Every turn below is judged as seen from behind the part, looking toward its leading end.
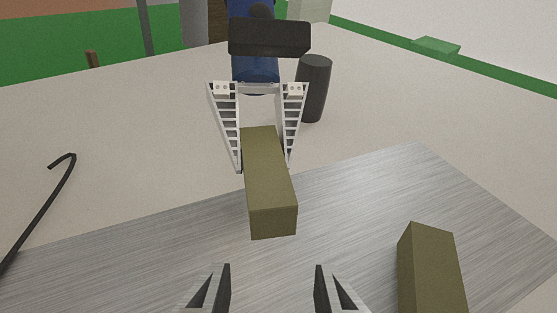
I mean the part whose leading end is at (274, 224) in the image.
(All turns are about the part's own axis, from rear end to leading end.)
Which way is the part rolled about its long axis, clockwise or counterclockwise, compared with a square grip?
Clockwise
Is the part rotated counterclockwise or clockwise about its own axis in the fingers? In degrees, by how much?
Clockwise, 4.9 deg
